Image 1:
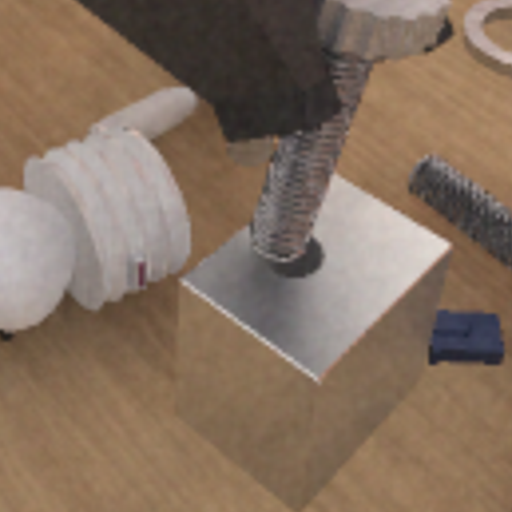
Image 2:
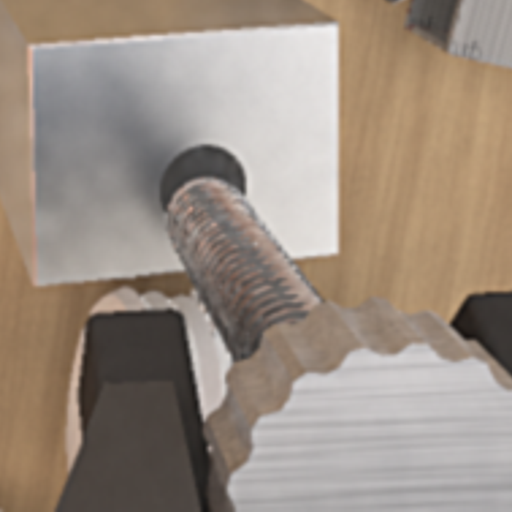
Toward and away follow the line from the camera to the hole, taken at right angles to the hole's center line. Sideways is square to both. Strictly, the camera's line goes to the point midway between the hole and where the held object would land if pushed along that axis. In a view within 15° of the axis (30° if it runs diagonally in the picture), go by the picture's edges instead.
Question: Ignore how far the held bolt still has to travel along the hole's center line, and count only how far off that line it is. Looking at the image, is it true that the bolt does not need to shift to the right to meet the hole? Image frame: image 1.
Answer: No
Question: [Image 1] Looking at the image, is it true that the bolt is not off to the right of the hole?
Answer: Yes
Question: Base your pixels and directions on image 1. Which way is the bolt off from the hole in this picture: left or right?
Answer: left
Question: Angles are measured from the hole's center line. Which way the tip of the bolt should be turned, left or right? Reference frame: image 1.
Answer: It should be turned to the right.
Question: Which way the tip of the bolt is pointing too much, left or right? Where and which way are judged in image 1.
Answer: It points too much to the left.
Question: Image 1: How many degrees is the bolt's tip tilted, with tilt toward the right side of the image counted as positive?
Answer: -9°
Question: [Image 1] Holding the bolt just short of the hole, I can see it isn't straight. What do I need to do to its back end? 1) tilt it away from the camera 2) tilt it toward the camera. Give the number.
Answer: 2
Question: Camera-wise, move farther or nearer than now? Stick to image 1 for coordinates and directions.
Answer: Nearer
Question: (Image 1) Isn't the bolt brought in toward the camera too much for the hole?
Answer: No
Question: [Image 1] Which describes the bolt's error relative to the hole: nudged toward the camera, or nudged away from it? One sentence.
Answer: It's nudged away from the camera.
